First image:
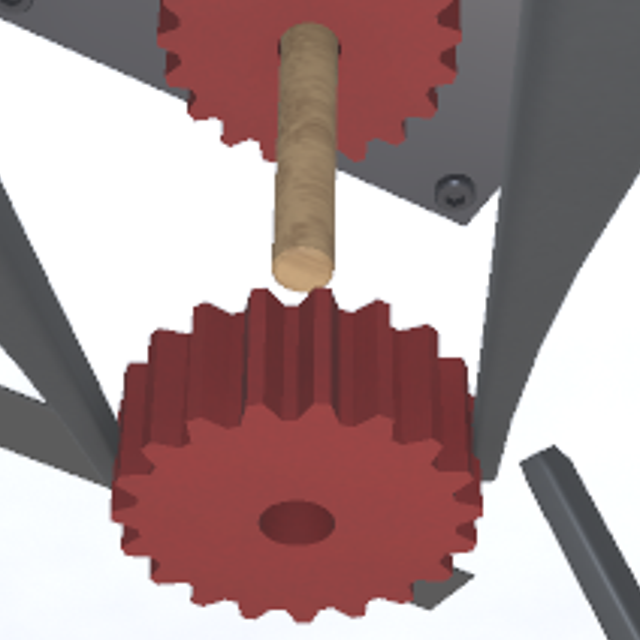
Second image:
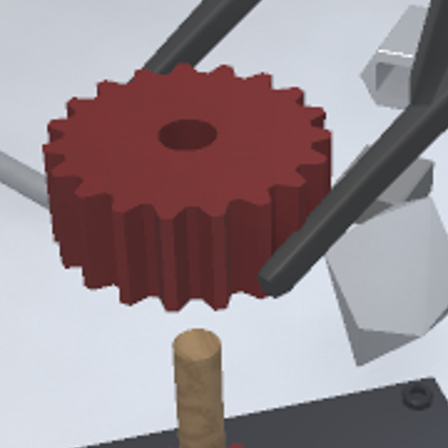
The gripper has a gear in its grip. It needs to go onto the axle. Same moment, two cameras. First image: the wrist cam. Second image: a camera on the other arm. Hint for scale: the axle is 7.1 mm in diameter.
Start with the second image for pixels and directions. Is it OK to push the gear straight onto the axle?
Yes. It's lined up and straight, so guide it straight on.
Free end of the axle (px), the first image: (302, 273)
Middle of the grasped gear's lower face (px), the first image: (298, 412)
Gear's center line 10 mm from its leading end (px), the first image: (297, 487)
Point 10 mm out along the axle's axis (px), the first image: (300, 340)
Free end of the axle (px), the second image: (196, 341)
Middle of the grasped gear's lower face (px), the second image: (191, 225)
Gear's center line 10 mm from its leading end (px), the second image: (188, 164)
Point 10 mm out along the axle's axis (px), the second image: (193, 287)
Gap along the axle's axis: 21 mm
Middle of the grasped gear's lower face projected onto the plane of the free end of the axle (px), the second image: (197, 340)
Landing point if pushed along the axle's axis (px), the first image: (302, 271)
